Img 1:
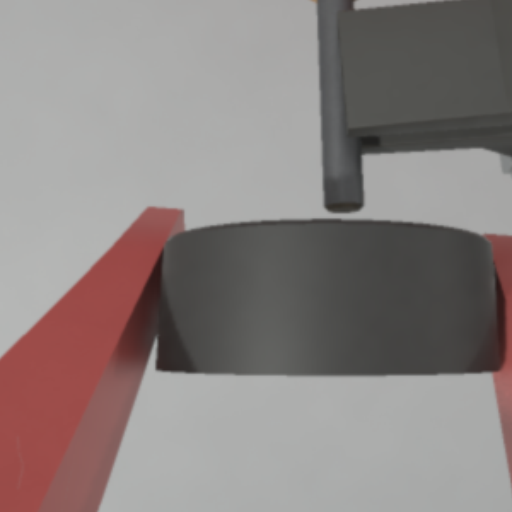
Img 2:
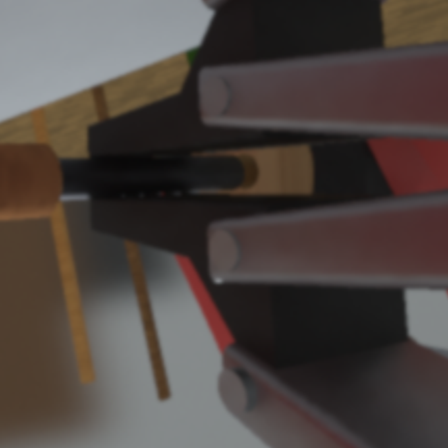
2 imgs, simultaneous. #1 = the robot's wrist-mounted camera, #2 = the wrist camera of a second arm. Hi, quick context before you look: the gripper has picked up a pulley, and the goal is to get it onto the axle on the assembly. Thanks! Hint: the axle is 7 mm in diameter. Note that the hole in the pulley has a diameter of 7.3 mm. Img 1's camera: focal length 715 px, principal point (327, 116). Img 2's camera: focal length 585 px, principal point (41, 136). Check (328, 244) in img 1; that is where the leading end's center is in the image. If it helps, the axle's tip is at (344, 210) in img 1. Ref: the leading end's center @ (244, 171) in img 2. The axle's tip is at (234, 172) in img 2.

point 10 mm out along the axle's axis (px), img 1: (346, 270)
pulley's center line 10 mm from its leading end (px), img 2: (278, 170)
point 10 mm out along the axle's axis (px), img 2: (271, 171)
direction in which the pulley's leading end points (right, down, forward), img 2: [-0.88, 0.00, -0.47]
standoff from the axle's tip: 6 mm
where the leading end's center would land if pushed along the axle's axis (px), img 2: (223, 172)
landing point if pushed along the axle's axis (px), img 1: (326, 211)
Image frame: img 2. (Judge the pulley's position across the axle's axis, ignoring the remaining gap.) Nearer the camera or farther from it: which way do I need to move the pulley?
Nearer the camera.
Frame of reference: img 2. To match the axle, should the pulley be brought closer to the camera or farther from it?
Closer
